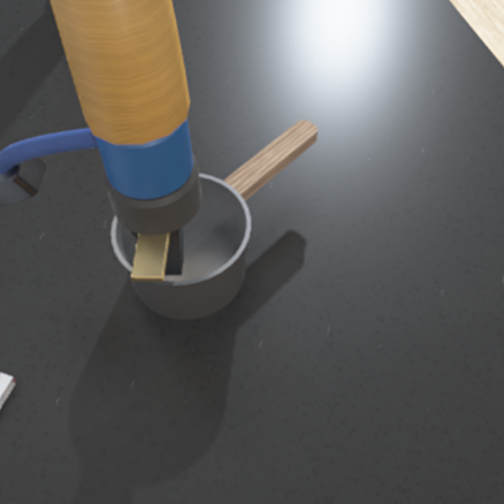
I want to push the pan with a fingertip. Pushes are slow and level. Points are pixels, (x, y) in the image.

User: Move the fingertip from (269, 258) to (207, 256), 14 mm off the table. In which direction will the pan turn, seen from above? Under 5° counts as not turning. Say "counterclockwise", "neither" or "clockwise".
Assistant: neither
